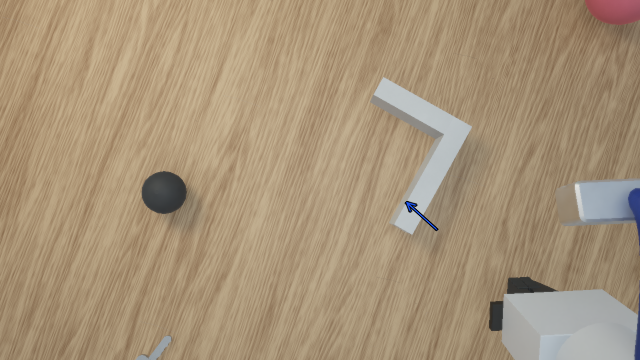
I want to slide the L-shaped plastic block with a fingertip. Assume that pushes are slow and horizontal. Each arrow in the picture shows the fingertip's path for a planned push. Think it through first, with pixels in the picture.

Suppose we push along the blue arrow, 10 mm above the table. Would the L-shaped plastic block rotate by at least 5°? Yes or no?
Center of mass: (421, 149)
Path: (436, 229) to (406, 202)
Looking along the push, its line passes 47 mm left of the center of mass.
Pushing on the left turns it clockwise.
Answer: Yes
